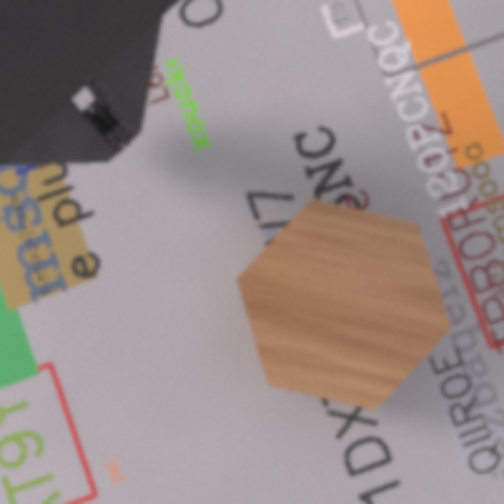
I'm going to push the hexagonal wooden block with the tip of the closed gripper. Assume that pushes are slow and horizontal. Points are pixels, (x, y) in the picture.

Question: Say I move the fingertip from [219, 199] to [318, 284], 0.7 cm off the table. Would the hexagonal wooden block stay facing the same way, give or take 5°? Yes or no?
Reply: Yes
